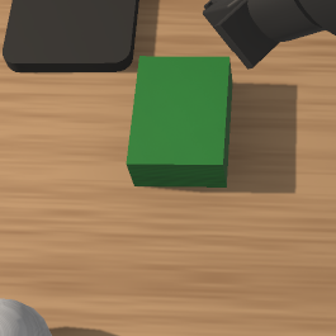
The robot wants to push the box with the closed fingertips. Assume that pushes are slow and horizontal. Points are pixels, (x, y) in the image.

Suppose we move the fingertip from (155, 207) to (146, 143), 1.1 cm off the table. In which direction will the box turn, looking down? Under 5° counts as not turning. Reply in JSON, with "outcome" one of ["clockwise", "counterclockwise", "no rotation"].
{"outcome": "clockwise"}
